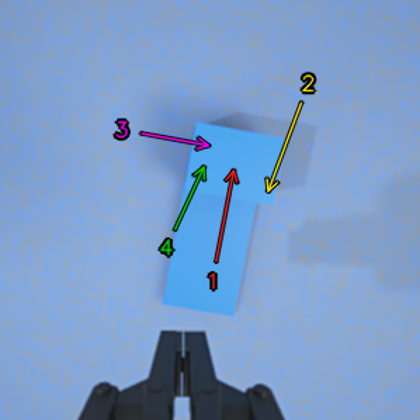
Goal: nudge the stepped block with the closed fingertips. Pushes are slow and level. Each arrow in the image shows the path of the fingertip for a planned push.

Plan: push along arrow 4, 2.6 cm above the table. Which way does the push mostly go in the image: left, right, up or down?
up

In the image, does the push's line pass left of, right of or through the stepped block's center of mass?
Left of it

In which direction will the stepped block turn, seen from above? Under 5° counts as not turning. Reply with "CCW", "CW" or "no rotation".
CW
